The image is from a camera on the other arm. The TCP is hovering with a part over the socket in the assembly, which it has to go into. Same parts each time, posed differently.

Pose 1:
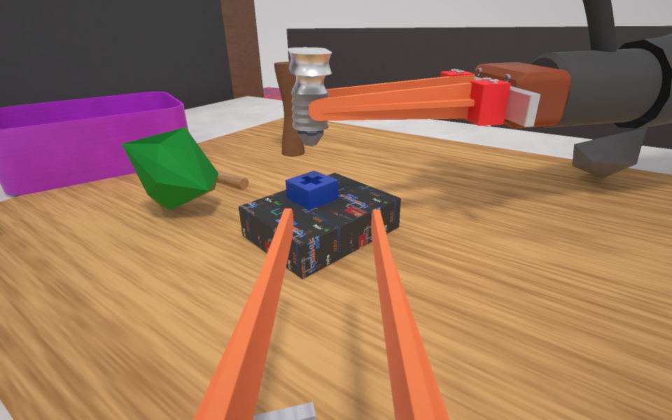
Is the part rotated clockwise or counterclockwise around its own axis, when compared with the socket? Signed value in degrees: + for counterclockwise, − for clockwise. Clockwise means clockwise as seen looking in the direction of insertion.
-33
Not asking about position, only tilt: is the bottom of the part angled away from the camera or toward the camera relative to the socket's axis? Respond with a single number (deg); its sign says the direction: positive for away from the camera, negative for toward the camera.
1
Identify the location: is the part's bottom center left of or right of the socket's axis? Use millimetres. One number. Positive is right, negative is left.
0.6
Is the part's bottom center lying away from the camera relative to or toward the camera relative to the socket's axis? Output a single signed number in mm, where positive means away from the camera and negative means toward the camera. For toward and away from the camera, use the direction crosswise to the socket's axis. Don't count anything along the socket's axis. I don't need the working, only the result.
1.7
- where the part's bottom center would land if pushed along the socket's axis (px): (312, 179)
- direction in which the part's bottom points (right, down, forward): [-0.01, 0.88, 0.47]
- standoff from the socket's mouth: 24.1 mm

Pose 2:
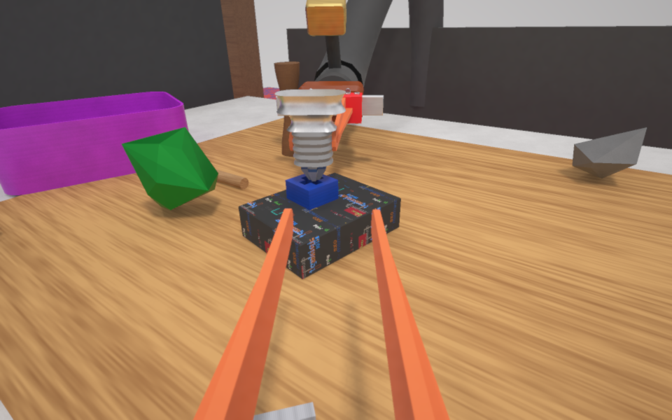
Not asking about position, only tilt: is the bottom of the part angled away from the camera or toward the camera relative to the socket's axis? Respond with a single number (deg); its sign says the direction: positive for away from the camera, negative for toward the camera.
0
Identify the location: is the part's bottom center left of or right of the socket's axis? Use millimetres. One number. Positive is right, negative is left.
2.0
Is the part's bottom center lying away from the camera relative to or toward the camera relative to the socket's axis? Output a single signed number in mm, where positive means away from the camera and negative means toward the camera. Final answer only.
0.4
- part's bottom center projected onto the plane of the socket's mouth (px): (314, 179)
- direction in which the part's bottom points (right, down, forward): [0.02, 0.89, 0.45]
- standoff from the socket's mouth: 0.4 mm

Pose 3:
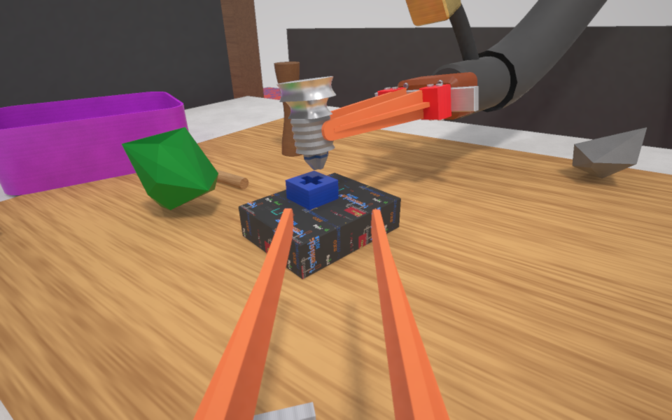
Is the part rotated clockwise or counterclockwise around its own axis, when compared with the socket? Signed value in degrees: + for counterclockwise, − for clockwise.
0
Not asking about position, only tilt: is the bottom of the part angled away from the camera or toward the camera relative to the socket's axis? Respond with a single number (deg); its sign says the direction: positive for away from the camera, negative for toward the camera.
-6
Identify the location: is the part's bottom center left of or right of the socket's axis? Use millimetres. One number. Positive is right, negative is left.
4.9
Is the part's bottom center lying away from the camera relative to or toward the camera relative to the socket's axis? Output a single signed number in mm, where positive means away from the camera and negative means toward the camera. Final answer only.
1.9
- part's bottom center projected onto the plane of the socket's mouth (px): (318, 178)
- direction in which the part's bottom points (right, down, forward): [0.14, 0.92, 0.36]
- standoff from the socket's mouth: 7.3 mm

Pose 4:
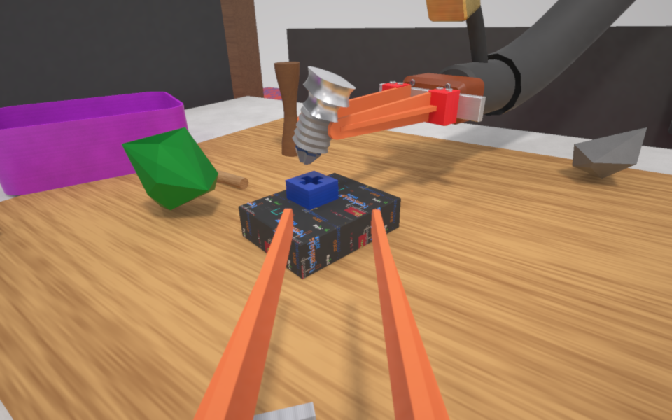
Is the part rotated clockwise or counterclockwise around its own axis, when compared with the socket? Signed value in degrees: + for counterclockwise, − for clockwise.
-23
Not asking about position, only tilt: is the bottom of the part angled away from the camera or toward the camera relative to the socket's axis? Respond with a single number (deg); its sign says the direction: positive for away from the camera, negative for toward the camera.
2
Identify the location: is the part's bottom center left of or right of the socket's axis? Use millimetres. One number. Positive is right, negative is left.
-4.0
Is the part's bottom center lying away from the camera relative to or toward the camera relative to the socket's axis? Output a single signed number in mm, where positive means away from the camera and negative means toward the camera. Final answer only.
1.3
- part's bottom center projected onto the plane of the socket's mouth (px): (305, 179)
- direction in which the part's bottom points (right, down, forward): [-0.32, 0.84, 0.43]
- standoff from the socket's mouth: 12.3 mm

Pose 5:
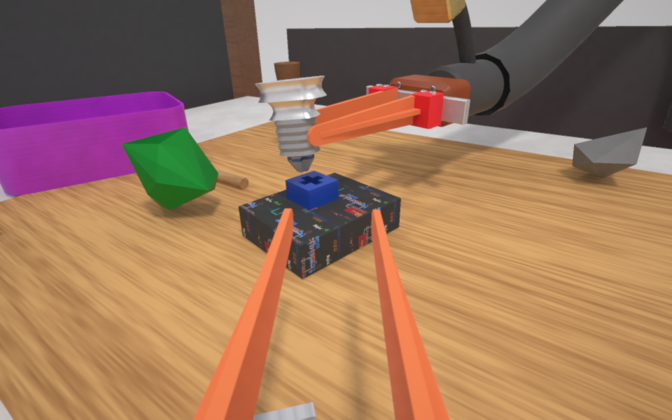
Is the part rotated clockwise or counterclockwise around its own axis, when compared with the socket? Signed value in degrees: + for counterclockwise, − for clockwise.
32
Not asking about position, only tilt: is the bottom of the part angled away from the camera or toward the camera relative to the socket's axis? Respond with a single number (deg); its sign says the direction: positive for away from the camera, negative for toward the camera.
-5
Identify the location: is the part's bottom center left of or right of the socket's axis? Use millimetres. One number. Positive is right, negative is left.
-5.4
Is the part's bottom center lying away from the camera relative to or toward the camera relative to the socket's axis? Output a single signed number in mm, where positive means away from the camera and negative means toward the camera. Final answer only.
-4.0
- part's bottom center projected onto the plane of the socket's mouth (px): (303, 182)
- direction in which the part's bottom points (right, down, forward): [0.11, 0.92, 0.37]
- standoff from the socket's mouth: 8.5 mm

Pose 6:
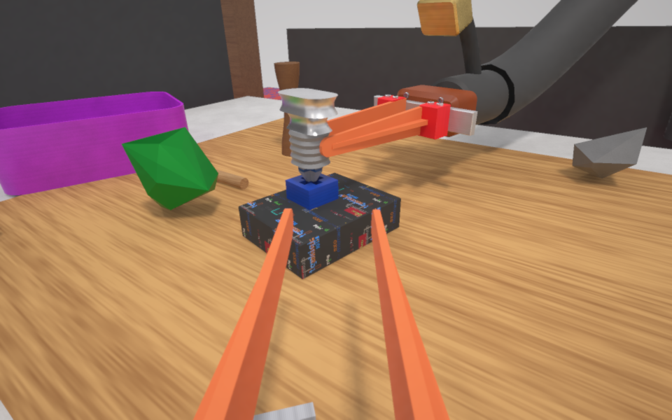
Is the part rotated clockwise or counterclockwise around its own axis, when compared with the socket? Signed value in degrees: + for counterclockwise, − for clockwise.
0
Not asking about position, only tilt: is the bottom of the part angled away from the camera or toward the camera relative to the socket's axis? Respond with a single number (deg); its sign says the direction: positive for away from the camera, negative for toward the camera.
0
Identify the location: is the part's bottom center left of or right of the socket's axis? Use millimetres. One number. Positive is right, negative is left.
0.0
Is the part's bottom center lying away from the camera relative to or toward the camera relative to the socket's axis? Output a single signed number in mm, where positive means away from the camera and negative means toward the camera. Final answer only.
0.0
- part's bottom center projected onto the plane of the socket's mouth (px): (311, 180)
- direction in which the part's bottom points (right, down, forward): [0.02, 0.89, 0.45]
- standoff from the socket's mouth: 0.2 mm

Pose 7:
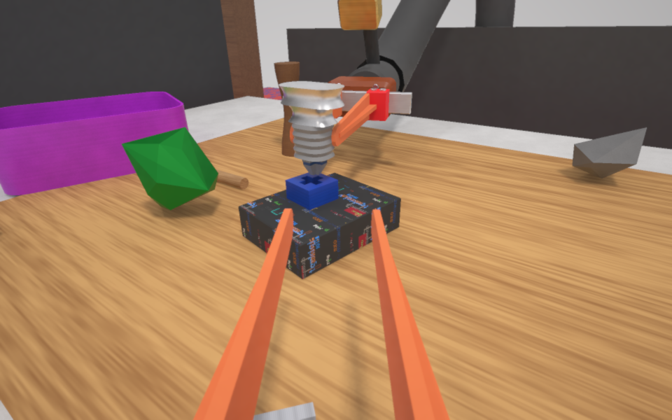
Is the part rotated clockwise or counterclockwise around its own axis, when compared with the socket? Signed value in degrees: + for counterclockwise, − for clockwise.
12
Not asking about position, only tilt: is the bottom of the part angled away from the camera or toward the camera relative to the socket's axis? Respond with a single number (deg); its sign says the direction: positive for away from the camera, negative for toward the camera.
0
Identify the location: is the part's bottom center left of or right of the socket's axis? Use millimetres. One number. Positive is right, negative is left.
2.7
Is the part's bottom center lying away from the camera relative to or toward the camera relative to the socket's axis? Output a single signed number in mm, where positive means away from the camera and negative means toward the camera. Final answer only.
0.0
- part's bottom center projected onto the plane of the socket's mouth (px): (315, 179)
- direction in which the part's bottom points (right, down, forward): [0.02, 0.89, 0.45]
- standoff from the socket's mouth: 4.7 mm

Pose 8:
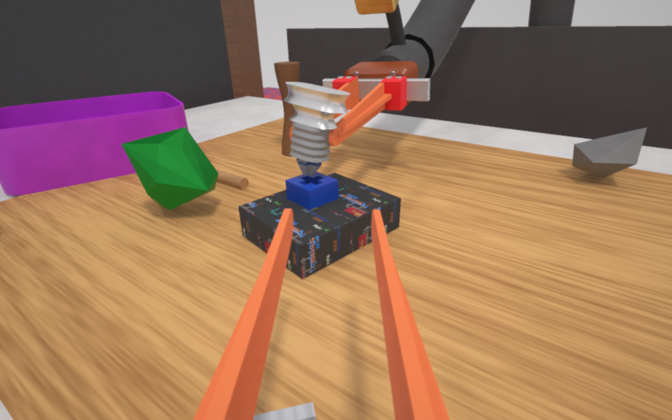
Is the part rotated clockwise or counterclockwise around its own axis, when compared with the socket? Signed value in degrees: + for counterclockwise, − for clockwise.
17
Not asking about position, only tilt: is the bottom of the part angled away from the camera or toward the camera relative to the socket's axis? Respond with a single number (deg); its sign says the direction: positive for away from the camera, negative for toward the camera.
-2
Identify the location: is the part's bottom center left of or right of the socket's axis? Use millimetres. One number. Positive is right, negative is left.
-2.6
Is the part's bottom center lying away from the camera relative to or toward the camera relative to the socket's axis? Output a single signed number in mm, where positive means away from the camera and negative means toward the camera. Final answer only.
4.1
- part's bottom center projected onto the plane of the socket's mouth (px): (307, 177)
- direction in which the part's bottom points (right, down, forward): [-0.14, 0.90, 0.41]
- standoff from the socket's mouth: 2.9 mm
